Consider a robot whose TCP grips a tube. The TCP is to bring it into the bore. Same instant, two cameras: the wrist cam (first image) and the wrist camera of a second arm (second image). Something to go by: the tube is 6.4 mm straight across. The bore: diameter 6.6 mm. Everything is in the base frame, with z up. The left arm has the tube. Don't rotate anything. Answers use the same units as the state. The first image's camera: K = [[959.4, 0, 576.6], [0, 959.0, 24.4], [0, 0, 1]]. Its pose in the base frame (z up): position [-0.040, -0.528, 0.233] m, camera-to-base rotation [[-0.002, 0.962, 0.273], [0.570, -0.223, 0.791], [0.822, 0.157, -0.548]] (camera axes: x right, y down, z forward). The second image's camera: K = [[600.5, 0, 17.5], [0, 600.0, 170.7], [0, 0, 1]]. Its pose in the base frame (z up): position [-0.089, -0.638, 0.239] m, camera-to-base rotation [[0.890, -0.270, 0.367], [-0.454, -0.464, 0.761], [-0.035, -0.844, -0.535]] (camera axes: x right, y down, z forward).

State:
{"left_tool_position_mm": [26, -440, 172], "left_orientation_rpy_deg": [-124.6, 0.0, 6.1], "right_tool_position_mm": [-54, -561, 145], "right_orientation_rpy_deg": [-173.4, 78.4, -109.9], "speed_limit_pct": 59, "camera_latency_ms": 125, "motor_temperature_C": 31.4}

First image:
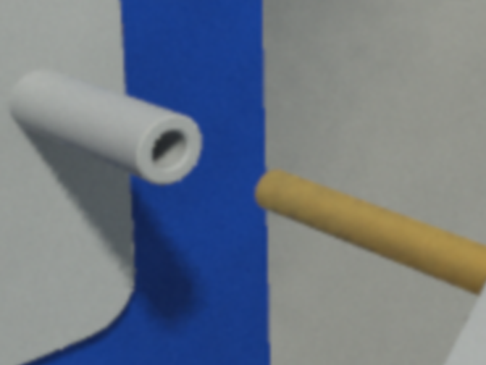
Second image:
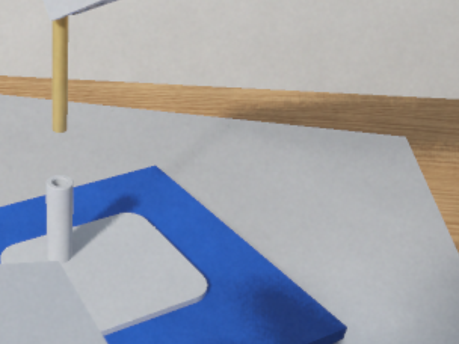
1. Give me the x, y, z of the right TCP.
[-54, -561, 145]
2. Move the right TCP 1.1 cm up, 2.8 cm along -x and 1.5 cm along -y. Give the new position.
[-82, -576, 156]
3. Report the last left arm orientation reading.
[-124.6, 0.0, 6.1]
